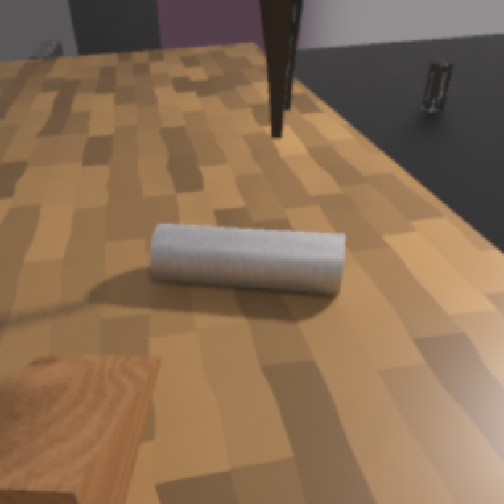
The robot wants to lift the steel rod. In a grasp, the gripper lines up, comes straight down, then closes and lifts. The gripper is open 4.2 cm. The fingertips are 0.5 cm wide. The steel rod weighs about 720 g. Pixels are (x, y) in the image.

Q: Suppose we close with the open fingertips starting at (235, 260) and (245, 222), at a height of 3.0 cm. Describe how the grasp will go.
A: It slips out of the fingers as they lift.
